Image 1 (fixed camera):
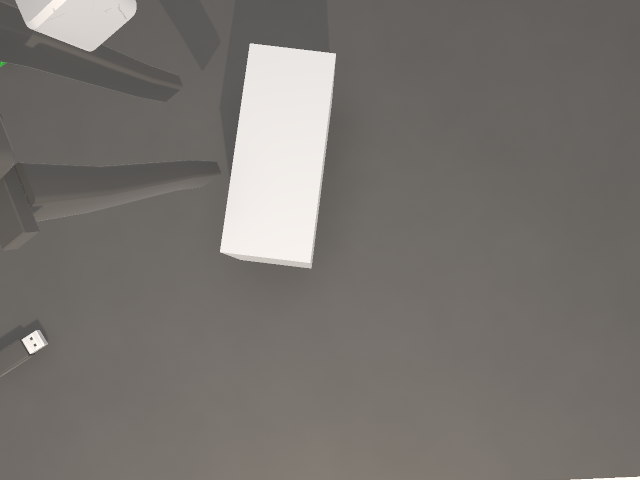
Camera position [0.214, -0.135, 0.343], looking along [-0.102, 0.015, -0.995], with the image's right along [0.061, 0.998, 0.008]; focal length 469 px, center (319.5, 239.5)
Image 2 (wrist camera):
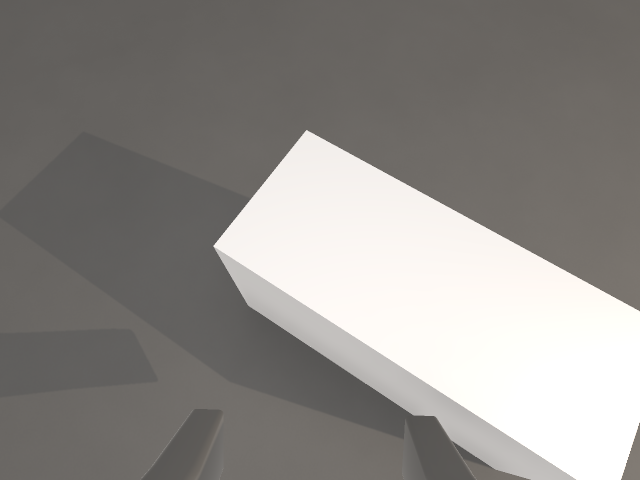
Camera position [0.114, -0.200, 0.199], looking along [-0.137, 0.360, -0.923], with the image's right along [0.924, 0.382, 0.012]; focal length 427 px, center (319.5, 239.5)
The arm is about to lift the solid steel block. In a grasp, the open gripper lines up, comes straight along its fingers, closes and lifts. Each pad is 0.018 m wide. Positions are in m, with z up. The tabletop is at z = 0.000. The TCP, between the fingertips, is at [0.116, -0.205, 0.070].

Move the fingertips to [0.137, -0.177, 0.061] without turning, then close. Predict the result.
A finger hits the solid steel block on the way in.

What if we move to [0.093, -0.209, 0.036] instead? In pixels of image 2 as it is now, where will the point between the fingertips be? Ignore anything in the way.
[250, 422]

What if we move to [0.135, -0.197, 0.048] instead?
[379, 438]

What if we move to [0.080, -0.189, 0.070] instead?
[225, 335]

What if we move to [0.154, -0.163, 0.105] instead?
[547, 328]

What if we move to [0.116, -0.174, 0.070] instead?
[354, 335]

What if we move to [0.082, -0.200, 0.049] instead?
[225, 379]
